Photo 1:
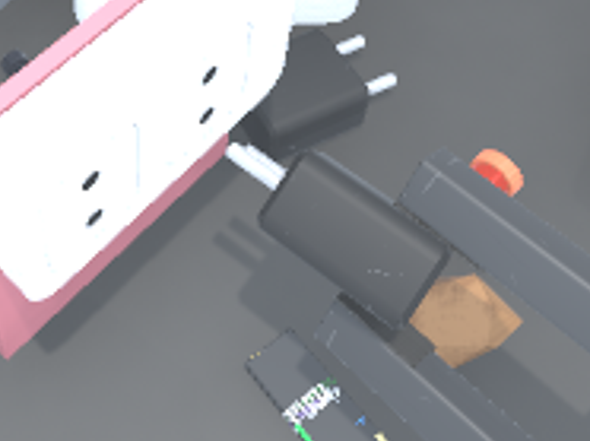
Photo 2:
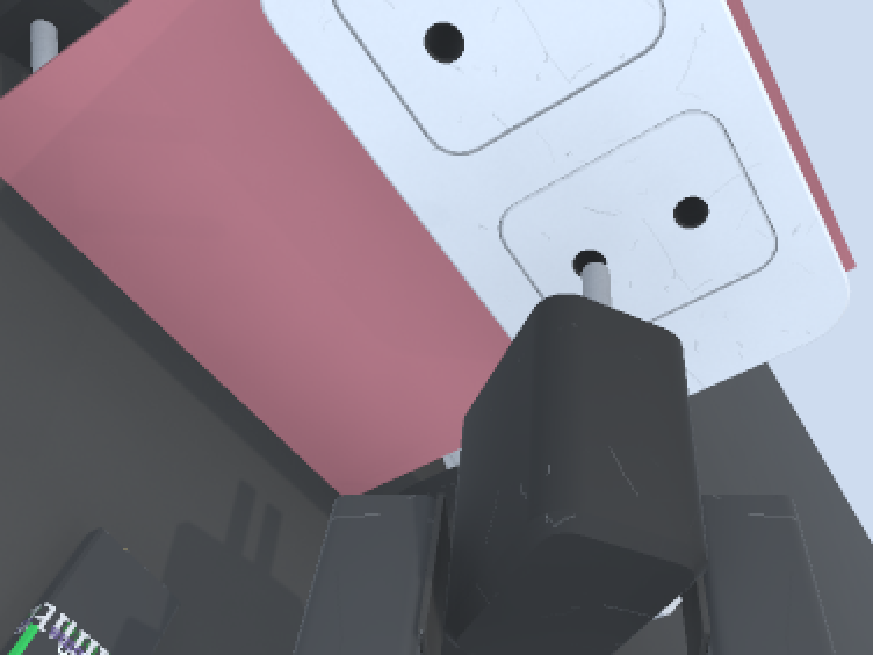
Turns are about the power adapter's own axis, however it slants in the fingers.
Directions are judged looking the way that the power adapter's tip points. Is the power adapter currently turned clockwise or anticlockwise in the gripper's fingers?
clockwise
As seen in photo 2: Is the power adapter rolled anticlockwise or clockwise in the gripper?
clockwise
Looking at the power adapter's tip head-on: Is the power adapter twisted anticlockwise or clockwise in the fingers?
anticlockwise
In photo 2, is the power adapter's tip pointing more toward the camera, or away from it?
away
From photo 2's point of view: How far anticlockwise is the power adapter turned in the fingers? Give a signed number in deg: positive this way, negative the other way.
-27
